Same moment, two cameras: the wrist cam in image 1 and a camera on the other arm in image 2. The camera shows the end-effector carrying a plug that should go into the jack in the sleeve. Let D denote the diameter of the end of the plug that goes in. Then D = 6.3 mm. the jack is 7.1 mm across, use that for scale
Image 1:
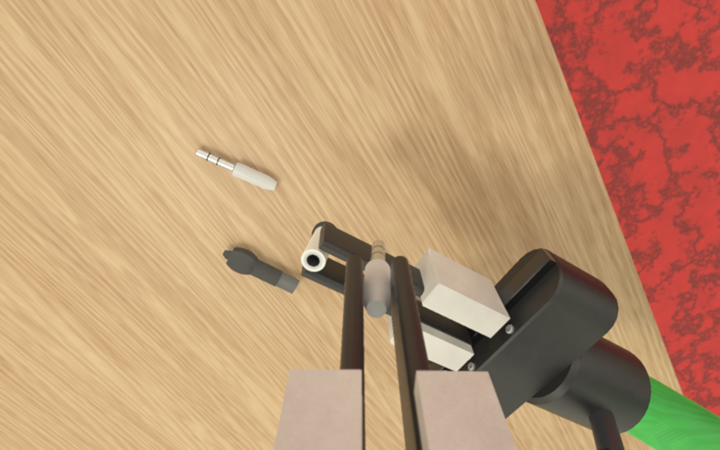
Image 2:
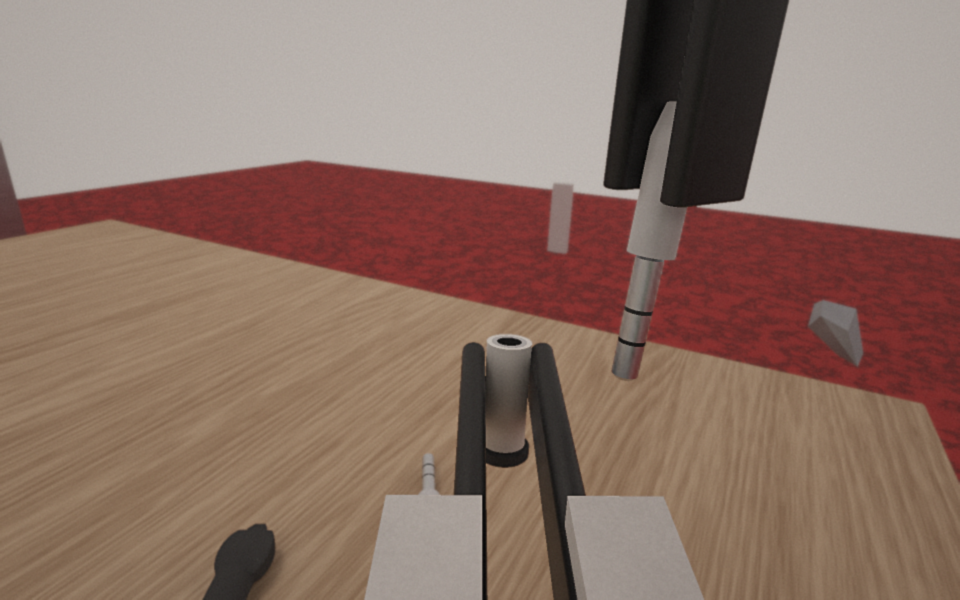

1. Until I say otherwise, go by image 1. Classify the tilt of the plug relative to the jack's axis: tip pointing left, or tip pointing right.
Left
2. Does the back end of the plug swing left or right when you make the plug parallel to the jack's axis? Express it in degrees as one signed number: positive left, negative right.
+2
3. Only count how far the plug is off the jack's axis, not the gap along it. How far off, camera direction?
19.4 mm too close to the camera.
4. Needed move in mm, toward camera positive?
-19.4 mm
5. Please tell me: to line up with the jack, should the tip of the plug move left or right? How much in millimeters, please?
28.6 mm left
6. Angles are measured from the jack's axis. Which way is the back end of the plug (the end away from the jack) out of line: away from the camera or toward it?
Toward it
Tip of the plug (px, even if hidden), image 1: (378, 245)
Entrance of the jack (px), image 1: (313, 260)
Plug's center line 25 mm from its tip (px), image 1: (377, 265)
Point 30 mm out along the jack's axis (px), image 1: (298, 291)
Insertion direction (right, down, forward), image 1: [0.11, -0.37, 0.92]
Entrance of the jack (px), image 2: (509, 341)
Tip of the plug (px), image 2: (623, 377)
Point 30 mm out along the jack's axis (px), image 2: (516, 234)
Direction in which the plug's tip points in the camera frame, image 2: [-0.13, 0.95, 0.27]
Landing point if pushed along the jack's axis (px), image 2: (623, 378)
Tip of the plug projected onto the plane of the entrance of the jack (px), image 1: (378, 244)
